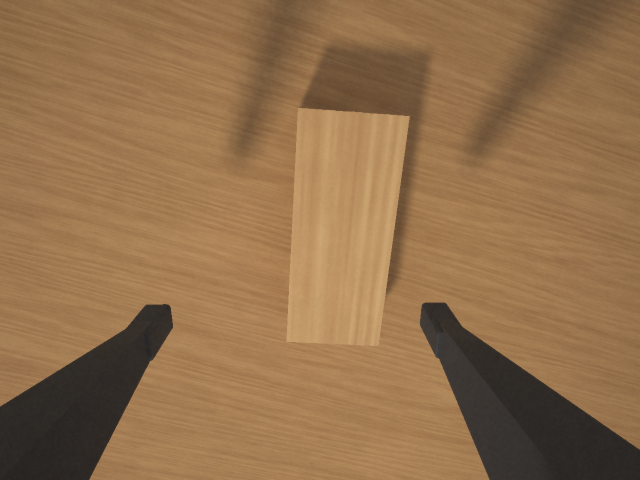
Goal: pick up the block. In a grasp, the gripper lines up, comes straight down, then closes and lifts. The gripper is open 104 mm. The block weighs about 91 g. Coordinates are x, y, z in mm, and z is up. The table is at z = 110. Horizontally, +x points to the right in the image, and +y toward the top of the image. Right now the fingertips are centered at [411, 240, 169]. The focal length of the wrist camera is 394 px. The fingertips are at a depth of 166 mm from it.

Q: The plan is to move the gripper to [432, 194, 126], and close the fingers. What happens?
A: The fingers miss it, and close on air.

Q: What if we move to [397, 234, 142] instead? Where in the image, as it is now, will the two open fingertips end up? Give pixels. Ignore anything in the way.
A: [162, 298] and [377, 297]

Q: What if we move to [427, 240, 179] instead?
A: [203, 329] and [465, 327]
